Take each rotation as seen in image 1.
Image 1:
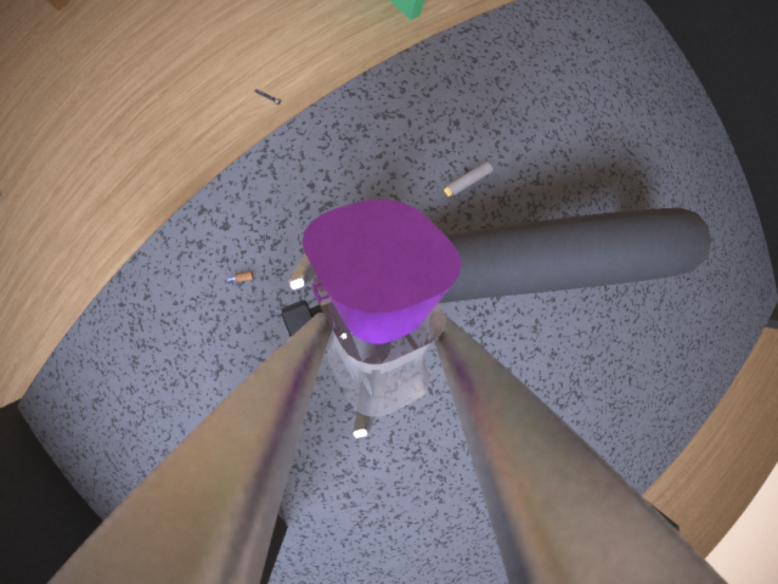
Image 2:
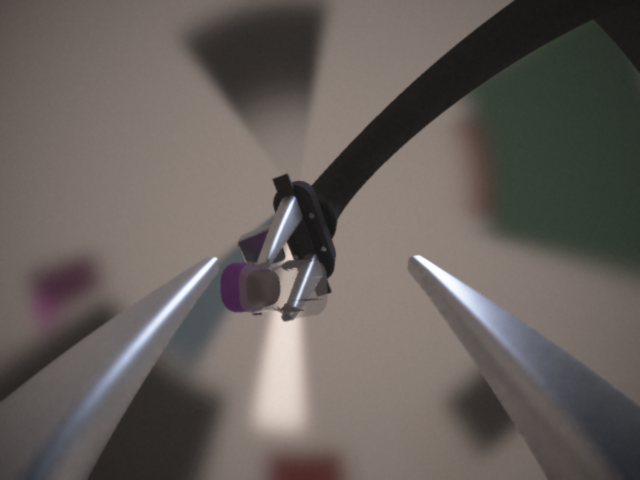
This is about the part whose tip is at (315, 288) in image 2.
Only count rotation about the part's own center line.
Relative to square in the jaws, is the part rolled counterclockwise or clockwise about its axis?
counterclockwise
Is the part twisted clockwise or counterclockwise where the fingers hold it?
counterclockwise
